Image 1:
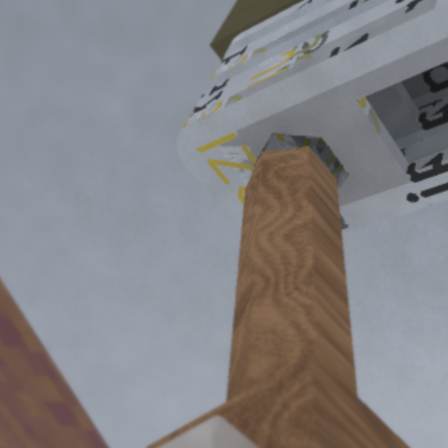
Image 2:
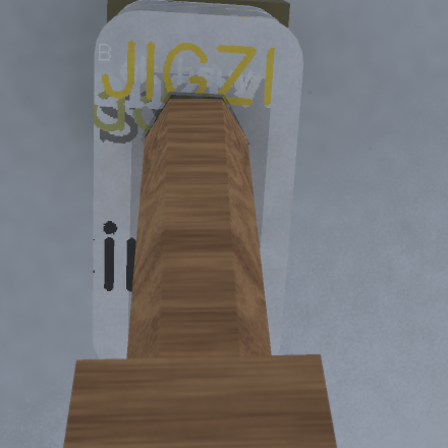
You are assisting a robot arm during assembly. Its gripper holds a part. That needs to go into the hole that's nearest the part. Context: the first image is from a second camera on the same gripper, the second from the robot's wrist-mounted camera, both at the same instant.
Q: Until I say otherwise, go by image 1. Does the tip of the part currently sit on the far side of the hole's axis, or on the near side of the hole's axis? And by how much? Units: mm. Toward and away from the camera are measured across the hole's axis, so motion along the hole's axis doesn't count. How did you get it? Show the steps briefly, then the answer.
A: Image 1: tip at (290, 183), hole at (300, 170)
Image 2: tip at (196, 137), hole at (195, 140)
Let g be the gap along the axis, d the offset away from image 1's camera, and s the offset to the right in image 1
s ≈ -1.1 mm
In image 1 it looks 3.6 mm out along the axis: 0.66 g + 0.75 d = 3.6
In image 2 it looks -0.6 mm out along the axis: 0.21 g - 0.81 d + 0.56 s = -0.6
Solving: g = 4.2 mm, d = 1.1 mm
Answer: 1.1 mm to the far side
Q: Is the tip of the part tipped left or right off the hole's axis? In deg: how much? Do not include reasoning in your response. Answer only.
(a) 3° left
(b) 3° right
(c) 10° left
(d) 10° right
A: c
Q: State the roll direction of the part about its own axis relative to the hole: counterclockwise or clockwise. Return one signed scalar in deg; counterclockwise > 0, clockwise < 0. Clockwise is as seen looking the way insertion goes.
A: 3
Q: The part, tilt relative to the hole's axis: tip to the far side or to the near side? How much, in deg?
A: 14° to the far side
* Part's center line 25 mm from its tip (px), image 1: (291, 246)
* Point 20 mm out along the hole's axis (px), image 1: (278, 228)
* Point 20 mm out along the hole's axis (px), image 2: (195, 163)
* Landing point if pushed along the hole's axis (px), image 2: (196, 133)
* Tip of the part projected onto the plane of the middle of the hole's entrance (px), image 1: (295, 171)
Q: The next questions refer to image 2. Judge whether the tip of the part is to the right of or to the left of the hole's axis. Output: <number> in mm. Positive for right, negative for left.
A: 0.2
